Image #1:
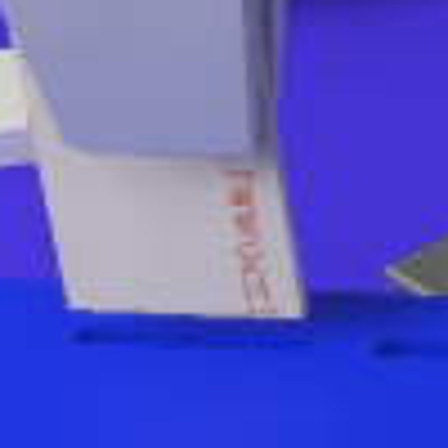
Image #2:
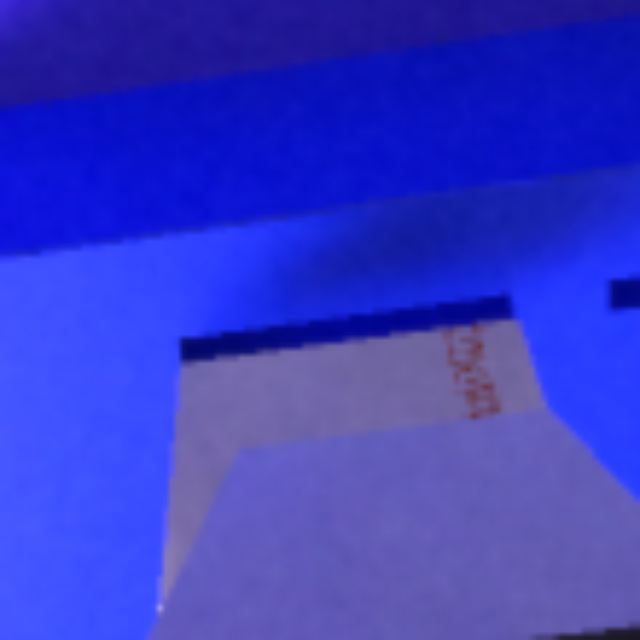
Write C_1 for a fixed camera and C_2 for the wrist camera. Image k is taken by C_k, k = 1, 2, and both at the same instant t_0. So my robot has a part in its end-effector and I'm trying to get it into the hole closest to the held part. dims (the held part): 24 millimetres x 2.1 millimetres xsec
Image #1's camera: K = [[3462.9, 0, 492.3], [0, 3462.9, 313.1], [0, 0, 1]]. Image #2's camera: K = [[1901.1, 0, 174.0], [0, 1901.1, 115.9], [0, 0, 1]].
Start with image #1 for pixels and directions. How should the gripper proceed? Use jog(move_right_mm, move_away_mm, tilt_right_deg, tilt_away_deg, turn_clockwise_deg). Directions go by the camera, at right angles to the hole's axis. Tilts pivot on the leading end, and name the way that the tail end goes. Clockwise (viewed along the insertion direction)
jog(-0.1, 0.1, 0, 0, 0)
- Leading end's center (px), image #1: (188, 309)
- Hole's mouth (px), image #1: (193, 340)
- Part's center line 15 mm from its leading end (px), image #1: (163, 181)
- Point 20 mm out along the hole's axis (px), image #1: (160, 169)
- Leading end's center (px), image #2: (349, 353)
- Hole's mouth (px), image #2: (345, 331)
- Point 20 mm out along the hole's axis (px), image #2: (360, 465)
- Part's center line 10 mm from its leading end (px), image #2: (357, 418)
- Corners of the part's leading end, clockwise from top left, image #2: (180, 362), (518, 317), (521, 344), (184, 389)
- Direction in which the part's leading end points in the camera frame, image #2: [0.04, -0.31, 0.95]
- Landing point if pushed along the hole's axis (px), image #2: (347, 331)
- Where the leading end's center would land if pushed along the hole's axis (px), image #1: (194, 340)
